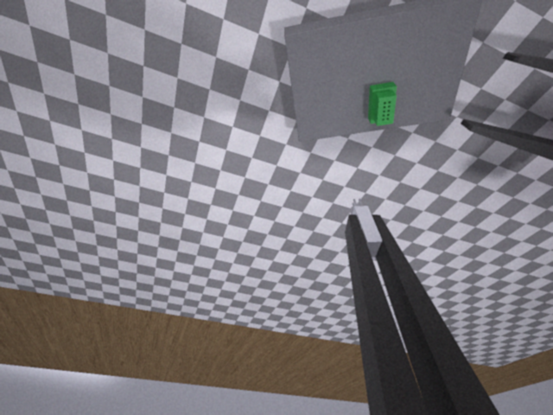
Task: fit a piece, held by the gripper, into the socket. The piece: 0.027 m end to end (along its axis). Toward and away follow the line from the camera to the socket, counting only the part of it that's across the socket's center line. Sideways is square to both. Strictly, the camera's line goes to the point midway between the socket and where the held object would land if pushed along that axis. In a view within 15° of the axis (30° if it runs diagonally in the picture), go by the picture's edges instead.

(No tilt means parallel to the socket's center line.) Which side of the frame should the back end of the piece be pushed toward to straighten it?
Left
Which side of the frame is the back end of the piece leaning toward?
Right
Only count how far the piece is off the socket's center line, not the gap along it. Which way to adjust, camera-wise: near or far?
Near.
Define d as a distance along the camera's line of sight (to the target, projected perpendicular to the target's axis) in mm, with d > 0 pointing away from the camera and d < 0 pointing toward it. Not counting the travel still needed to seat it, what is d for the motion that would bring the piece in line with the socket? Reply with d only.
-5
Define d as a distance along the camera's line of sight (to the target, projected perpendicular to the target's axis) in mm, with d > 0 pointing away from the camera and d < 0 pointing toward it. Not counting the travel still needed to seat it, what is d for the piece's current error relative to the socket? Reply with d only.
5
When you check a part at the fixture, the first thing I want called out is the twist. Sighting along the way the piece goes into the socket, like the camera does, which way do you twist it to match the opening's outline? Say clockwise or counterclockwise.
counterclockwise
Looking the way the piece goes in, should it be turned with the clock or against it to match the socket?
Against it
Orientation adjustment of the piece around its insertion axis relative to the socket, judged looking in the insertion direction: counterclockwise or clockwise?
counterclockwise
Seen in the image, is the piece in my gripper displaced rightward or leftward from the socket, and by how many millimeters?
Leftward, 33 mm
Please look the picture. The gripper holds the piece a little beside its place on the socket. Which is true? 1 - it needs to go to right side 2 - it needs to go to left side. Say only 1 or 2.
1
